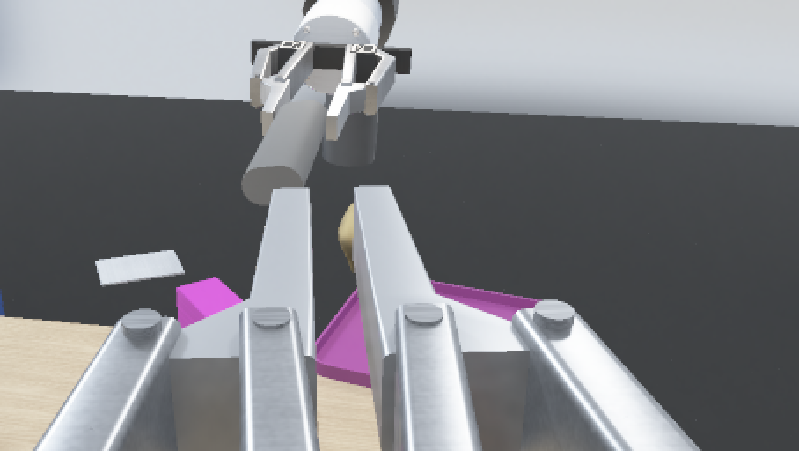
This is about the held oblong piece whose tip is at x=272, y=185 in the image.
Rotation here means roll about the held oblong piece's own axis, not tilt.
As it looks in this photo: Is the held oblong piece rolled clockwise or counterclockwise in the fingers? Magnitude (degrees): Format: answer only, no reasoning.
Counterclockwise, 11°
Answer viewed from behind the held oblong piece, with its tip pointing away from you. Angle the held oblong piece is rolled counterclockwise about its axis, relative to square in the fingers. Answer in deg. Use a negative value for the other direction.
-11
